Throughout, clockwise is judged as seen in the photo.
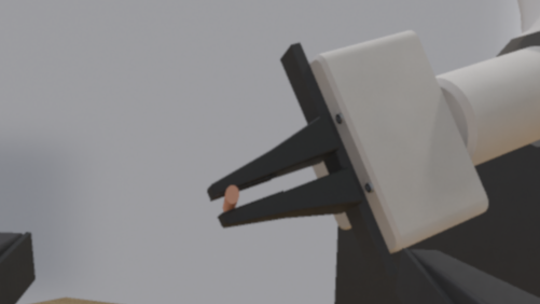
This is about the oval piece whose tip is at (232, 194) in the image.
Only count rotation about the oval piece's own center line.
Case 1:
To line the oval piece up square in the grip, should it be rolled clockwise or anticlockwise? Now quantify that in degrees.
25 degrees anticlockwise
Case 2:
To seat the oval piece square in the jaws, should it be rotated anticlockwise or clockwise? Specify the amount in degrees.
25 degrees anticlockwise
